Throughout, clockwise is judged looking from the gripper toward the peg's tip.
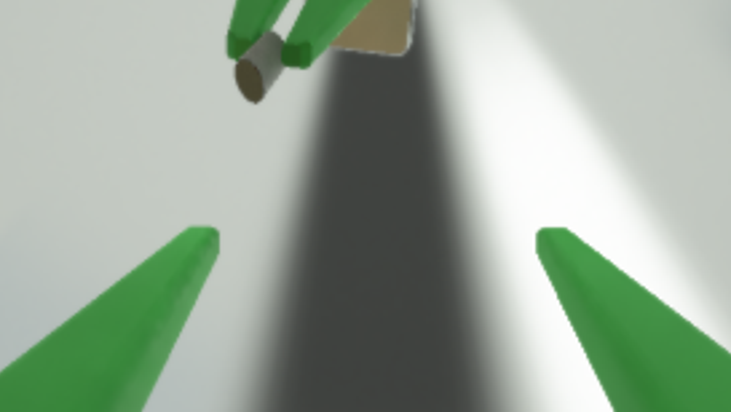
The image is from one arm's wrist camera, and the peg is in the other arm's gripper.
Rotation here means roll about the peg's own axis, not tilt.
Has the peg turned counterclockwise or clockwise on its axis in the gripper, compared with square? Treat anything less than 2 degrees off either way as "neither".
clockwise

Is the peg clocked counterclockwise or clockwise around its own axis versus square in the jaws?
clockwise
